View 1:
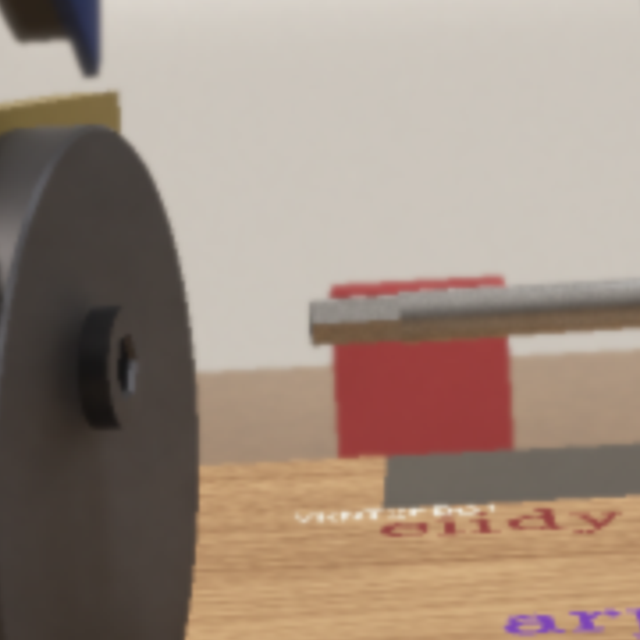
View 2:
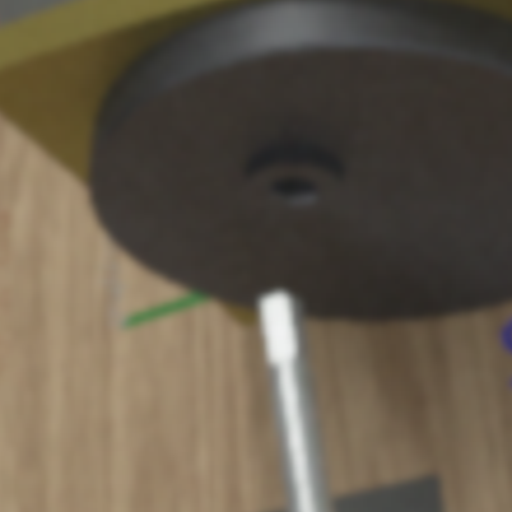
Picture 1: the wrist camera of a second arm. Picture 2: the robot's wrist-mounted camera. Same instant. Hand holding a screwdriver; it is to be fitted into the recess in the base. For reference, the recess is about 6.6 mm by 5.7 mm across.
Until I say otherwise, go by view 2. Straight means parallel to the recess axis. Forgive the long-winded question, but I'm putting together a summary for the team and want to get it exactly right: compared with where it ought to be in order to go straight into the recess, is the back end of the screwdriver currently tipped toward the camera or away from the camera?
Toward

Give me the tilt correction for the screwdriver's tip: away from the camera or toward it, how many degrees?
Toward the camera, 4.1°

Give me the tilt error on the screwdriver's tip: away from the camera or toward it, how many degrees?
Away from the camera, 4.1°

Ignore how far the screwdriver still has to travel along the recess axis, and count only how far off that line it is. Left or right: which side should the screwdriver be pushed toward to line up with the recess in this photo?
right

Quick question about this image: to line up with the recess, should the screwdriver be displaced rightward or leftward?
It should be displaced rightward.

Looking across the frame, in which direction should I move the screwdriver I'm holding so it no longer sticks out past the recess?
To the right.

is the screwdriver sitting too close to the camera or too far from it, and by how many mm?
too close to the camera, 4 mm

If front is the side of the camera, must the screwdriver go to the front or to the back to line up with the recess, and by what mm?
To the back, 4 mm.

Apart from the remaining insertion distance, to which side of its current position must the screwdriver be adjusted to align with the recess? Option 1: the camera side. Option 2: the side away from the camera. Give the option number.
2

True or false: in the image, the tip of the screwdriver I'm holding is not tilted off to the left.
False

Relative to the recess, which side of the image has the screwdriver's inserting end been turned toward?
Left
